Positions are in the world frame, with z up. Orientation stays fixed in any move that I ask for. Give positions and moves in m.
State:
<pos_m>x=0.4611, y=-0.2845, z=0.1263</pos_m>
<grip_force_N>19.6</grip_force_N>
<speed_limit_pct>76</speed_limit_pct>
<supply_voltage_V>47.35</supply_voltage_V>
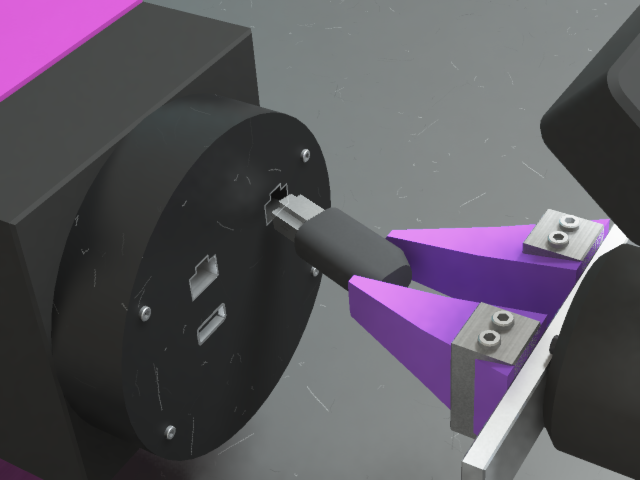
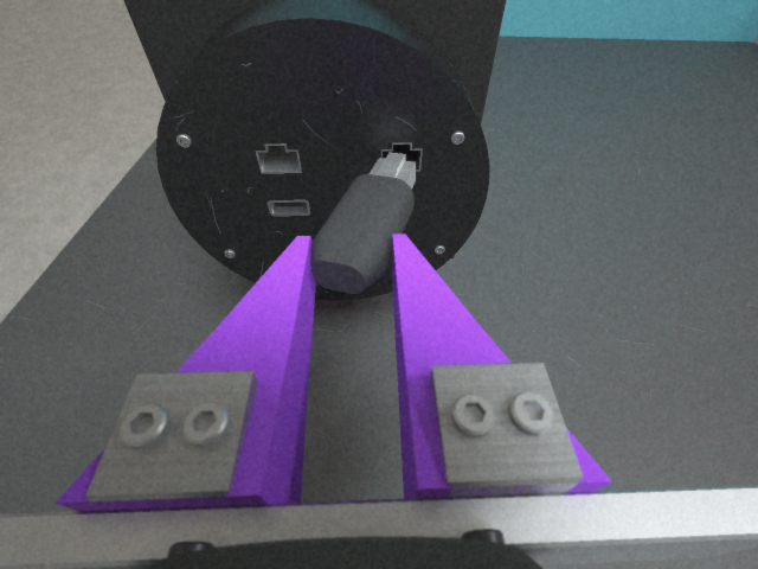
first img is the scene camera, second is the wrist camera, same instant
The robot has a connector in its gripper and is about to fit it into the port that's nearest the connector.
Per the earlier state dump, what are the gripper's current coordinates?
x=0.4611, y=-0.2845, z=0.1263
